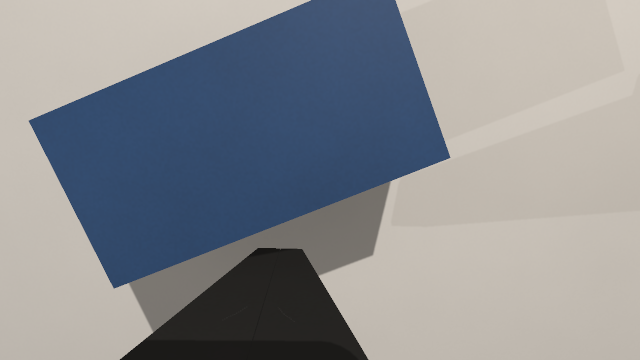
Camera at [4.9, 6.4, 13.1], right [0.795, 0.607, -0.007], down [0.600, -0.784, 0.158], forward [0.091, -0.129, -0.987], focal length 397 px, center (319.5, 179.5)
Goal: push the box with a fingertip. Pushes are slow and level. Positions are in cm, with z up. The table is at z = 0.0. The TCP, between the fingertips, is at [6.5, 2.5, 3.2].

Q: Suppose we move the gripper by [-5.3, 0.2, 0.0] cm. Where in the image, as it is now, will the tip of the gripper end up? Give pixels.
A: [117, 143]

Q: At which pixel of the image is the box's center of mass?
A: [260, 133]

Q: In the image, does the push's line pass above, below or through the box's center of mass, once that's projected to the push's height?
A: Below it

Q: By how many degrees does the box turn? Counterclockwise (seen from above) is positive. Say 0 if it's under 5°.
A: -42
